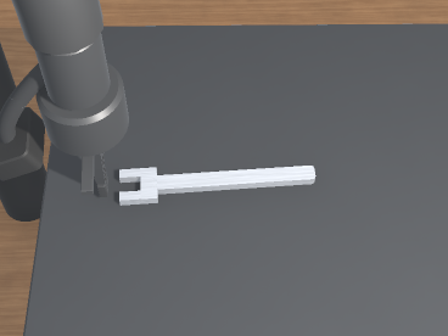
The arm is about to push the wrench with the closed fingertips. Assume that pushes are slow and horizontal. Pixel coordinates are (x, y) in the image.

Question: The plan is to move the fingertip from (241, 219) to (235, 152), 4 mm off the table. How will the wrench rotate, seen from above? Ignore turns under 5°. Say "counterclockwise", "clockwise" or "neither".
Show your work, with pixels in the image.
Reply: In the image, it goes mostly up.
The center of mass is at (208, 181).
The push's line passes right of the center of mass.
Pushing up, right of the center of mass, turns it counterclockwise.
Answer: counterclockwise
